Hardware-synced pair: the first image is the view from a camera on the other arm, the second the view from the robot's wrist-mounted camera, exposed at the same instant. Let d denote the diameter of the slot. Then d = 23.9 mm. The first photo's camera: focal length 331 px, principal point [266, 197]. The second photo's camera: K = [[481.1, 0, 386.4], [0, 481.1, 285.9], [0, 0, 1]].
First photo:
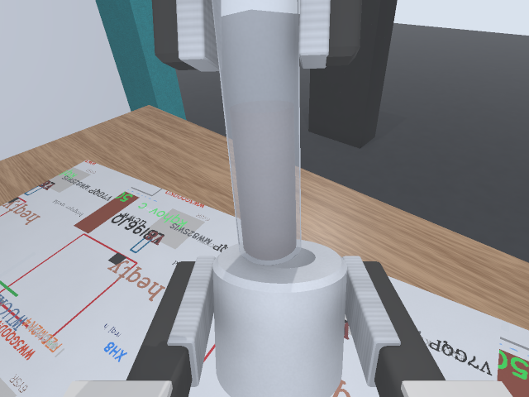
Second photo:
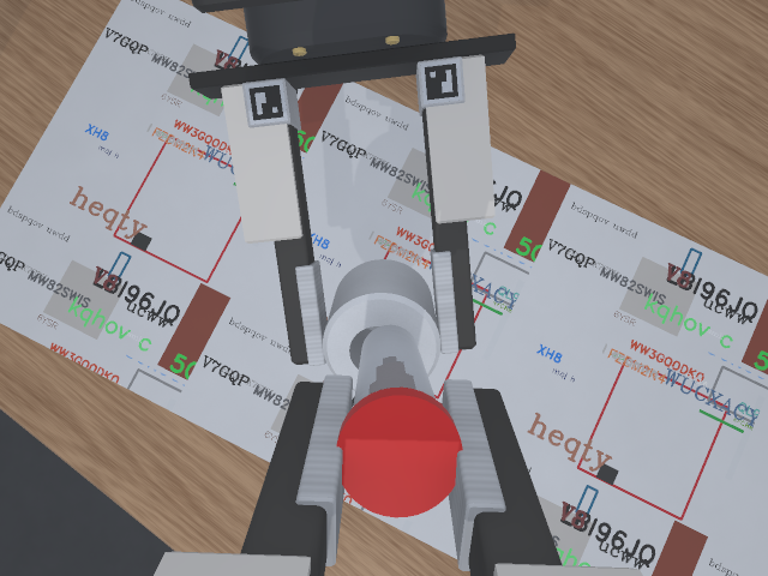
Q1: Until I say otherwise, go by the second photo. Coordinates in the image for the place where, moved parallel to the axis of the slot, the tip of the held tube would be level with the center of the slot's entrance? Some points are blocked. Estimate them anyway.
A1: [389, 347]

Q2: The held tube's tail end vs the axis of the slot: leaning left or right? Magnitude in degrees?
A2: 1° right

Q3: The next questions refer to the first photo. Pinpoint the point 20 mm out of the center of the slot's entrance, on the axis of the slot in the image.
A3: [284, 204]

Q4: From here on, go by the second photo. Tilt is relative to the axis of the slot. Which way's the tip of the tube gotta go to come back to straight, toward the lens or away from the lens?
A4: Toward

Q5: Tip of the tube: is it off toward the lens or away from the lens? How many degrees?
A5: Away from the lens, 16°

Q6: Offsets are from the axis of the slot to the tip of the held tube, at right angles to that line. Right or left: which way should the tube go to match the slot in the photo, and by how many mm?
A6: Left, 5 mm

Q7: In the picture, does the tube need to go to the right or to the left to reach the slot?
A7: It needs to go to the left.

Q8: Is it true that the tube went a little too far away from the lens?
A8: No

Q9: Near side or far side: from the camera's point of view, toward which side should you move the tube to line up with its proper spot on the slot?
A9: Far side

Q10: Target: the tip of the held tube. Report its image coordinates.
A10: [389, 352]

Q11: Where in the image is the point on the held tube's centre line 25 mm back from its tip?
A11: [391, 369]

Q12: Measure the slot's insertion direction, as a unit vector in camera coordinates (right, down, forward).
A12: [0.01, -0.37, 0.93]

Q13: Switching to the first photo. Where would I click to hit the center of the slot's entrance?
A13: [283, 255]

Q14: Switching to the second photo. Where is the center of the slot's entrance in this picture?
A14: [377, 351]

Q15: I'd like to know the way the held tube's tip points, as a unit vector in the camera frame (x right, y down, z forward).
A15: [-0.02, -0.11, 0.99]

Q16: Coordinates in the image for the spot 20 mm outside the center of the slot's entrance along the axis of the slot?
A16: [376, 377]

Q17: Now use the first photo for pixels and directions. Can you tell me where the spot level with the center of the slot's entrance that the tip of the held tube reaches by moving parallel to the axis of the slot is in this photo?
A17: [270, 257]

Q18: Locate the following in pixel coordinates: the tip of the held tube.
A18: [270, 247]
